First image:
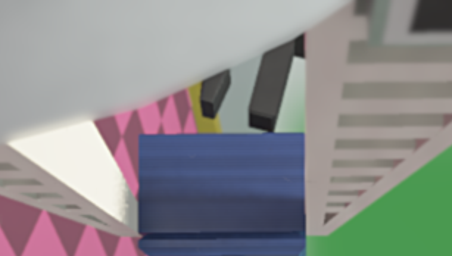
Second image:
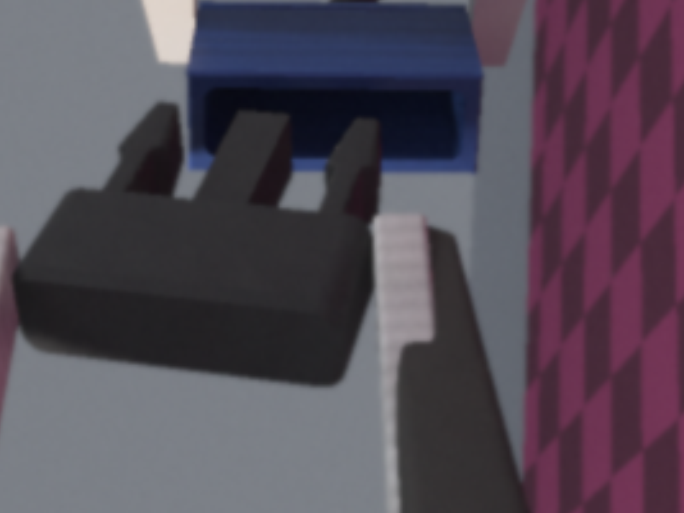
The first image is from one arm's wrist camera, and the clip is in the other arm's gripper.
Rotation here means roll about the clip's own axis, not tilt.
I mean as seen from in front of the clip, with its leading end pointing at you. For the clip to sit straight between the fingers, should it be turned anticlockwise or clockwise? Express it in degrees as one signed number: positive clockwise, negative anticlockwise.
-0.9
